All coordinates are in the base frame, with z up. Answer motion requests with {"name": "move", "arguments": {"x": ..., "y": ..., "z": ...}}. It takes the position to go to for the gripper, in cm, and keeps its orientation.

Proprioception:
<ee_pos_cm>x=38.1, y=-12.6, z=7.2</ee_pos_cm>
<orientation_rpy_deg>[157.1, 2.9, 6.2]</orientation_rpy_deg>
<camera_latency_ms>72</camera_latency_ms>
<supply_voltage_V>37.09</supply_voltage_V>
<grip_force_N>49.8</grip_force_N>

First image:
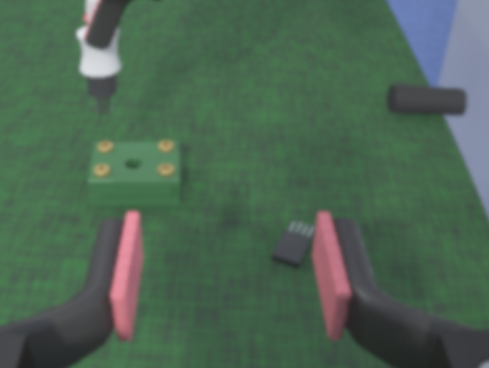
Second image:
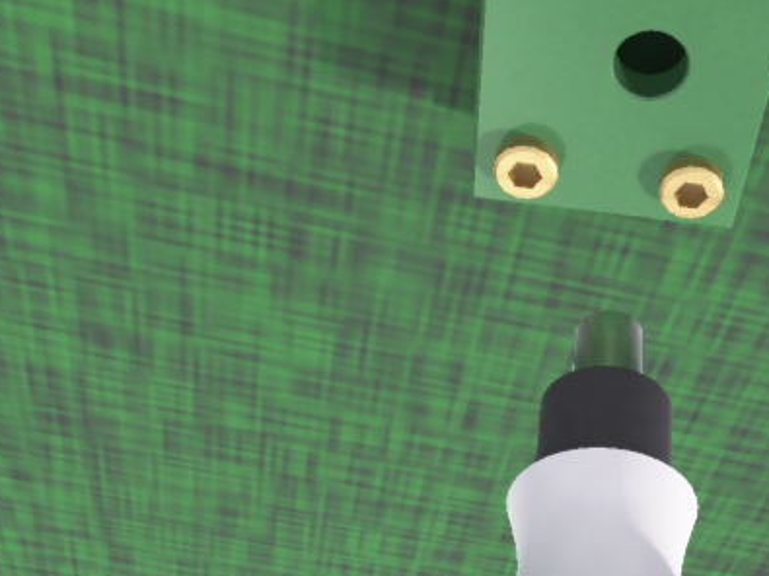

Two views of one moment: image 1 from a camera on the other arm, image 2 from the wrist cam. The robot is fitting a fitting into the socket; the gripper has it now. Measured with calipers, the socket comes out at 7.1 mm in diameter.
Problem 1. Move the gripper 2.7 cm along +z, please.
{"name": "move", "arguments": {"x": 38.1, "y": -12.6, "z": 9.9}}

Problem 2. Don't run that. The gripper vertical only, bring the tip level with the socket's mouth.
{"name": "move", "arguments": {"x": 38.1, "y": -12.6, "z": 4.8}}

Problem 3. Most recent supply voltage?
37.09 V
